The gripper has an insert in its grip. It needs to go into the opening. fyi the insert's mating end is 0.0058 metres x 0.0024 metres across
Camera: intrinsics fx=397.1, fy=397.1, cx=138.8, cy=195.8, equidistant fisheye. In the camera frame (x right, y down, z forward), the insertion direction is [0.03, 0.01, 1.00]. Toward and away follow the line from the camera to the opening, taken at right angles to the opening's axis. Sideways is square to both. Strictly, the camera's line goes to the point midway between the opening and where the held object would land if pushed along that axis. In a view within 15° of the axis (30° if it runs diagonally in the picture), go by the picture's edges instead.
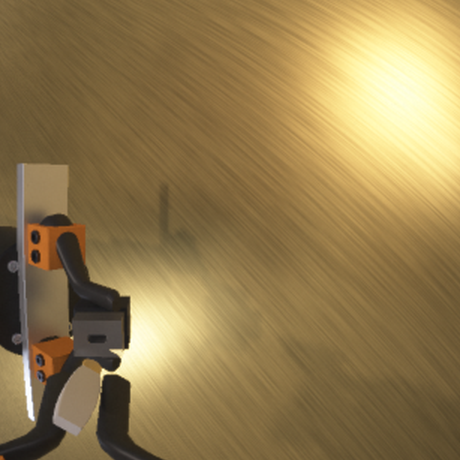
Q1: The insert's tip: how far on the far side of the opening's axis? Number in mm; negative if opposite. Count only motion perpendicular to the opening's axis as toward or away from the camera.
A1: 0.0
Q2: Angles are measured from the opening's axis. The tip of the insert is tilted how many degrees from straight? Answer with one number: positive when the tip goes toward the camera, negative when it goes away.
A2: -3°
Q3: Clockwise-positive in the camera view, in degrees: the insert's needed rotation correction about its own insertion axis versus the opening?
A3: -32°
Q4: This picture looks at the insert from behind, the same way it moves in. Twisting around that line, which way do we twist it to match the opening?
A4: Counterclockwise.
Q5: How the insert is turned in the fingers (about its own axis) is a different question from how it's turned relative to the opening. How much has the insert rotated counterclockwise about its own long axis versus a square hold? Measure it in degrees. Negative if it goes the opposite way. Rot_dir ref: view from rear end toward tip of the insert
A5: -30
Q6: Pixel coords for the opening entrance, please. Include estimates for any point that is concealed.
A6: [97, 339]
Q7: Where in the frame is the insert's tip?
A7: [94, 362]
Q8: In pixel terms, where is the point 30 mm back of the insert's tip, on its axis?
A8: [75, 406]
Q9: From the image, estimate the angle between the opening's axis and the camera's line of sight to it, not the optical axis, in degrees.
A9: 22°
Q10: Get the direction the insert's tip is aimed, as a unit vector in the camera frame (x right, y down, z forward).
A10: [0.03, 0.06, 1.00]
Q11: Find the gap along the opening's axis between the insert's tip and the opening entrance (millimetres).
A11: 18.6 mm
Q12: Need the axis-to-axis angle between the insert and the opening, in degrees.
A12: 3°
